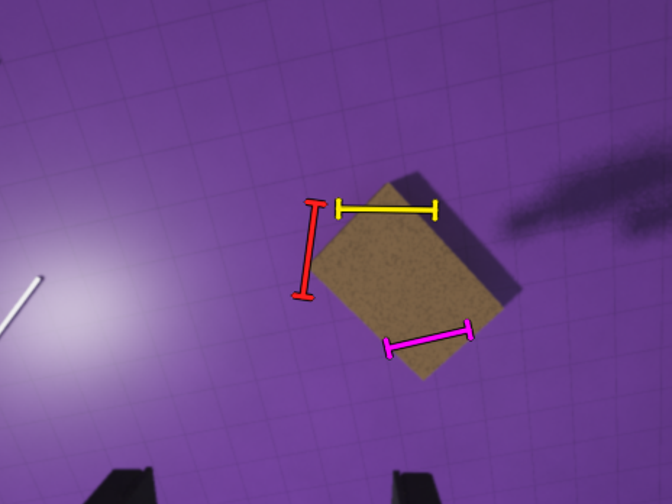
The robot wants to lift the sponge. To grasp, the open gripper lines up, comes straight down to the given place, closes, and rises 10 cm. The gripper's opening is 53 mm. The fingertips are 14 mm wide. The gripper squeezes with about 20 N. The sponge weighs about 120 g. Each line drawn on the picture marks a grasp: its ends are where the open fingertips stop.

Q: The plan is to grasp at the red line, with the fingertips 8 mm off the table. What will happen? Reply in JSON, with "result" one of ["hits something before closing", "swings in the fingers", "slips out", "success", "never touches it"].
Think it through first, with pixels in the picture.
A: Open fingertips: (302, 296) and (315, 203)
Way in: clear.
The fingers overlap it by 18 mm from their tips.
They meet a corner or a slope.
That's too steep for friction to hold.
Answer: {"result": "slips out"}
